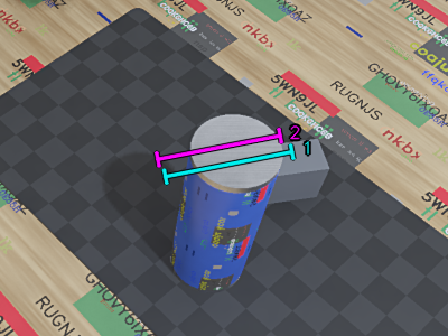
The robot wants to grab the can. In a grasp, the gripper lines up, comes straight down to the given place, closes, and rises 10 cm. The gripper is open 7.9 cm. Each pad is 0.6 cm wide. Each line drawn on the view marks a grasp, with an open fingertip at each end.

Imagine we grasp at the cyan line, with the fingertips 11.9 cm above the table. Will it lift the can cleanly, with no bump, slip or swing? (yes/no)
yes
